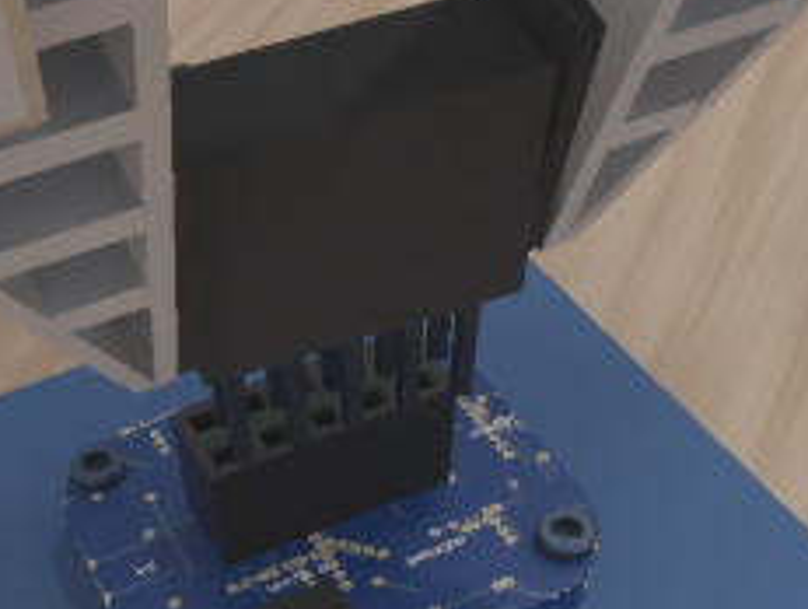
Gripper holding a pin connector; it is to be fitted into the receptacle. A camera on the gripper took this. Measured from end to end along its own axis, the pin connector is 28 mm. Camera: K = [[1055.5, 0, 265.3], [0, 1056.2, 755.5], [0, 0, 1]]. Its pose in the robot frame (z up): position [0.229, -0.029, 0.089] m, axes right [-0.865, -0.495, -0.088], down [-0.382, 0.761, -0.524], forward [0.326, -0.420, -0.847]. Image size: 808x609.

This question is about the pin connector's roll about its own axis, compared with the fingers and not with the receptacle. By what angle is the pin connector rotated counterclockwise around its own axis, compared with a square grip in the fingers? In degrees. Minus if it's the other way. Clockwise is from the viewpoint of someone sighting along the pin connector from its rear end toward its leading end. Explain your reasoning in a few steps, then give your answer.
Across its leading end, its midline runs from (226, 440) to (455, 370)
Square in the fingers, that would run from (229, 447) to (451, 364)
So it's rolled about 5° clockwise
Final answer: -5
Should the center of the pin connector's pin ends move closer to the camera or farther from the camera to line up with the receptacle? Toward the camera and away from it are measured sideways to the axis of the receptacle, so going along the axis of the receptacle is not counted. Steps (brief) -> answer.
Leading end at (342, 405), receptacle at (312, 400)
Gap along the axis ≈ 4.0 mm
Pushed straight in, it lands at (343, 439)
Its miss has a component of 41.5 px closer to the camera
Scale that way ≈ 7.29 px/mm
Offset = 41.5 / 7.29 = 5.7 mm
Final answer: farther
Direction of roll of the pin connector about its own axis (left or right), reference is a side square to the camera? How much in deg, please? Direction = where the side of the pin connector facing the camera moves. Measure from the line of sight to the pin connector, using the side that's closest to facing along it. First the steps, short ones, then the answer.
Across its leading end, its midline runs from (226, 440) to (455, 370)
Square to the camera, that would run from (220, 410) to (466, 399)
So it's rolled about 20° right
Final answer: right, 20°
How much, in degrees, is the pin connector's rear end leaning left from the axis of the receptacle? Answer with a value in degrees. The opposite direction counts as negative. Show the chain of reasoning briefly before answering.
Leading end at (342, 405)
20 mm back along its center line: (337, 190)
If it were straight, that would be at (335, 184)
The difference has a component of 2.3 px right
At about 13.78 px/mm, that's 2.3 / 13.78 = 0.2 mm
Its rear end leans asin(0.2 / 20) = 1° that way, so its leading end points left
Final answer: -1
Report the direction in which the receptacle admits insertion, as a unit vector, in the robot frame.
[0.00, 0.00, -1.00]
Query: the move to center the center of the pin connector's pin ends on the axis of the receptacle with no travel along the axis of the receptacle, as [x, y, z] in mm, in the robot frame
[5.2, -3.6, 0.0]
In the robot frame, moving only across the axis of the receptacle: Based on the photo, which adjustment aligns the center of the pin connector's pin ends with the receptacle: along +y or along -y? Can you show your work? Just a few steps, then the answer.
Move right ≈ -2.8 mm, along [-0.87, -0.50, 0.00]
Move farther from the camera ≈ 5.7 mm, along [0.50, -0.87, 0.00]
y: -2.8 × -0.5 + 5.7 × -0.87 = -3.6 mm
Final answer: -y
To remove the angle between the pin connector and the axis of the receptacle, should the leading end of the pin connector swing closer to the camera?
yes
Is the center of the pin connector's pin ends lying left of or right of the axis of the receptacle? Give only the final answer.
right
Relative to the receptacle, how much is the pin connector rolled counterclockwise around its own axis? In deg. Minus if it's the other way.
-5
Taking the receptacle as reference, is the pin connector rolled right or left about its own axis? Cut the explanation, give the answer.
left
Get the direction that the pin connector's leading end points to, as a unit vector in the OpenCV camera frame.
[0.08, 0.49, 0.87]
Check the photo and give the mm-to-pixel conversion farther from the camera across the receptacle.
7.1
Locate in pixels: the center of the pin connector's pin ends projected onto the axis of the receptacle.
(310, 365)
